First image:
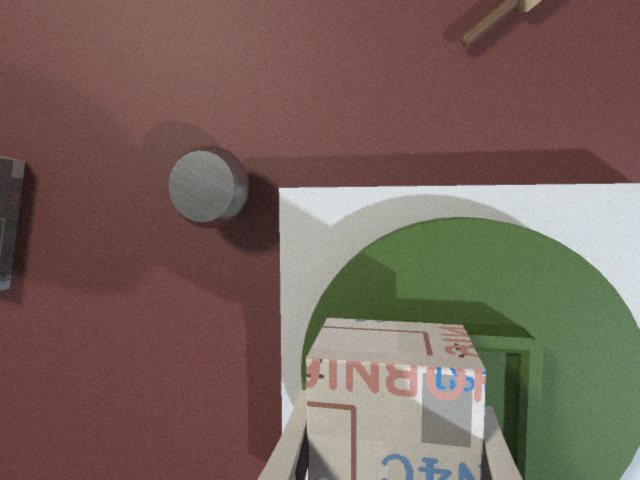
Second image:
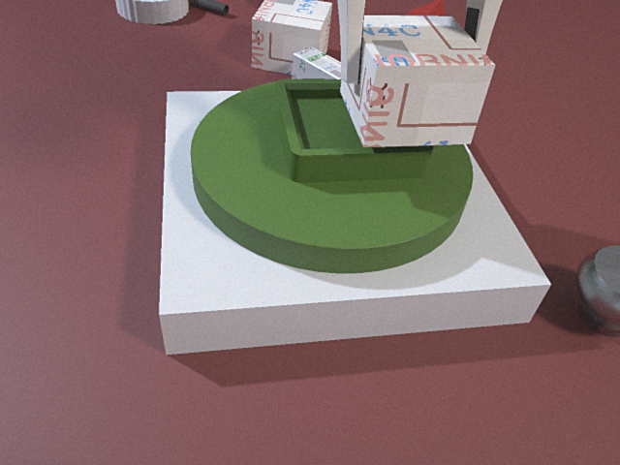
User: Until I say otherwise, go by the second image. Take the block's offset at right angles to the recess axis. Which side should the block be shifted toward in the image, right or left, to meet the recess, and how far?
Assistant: Left, 21.4 mm
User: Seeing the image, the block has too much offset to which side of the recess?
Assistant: The right
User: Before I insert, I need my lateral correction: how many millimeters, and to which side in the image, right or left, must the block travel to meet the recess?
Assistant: 21.4 mm, left
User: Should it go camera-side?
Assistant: No.
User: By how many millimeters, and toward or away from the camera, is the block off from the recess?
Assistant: 6.2 mm toward the camera.
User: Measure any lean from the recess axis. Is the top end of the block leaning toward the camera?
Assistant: No
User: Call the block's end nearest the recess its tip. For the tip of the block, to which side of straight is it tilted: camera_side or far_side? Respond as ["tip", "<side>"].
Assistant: ["tip", "camera_side"]
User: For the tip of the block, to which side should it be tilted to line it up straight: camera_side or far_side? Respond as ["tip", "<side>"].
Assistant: ["tip", "far_side"]
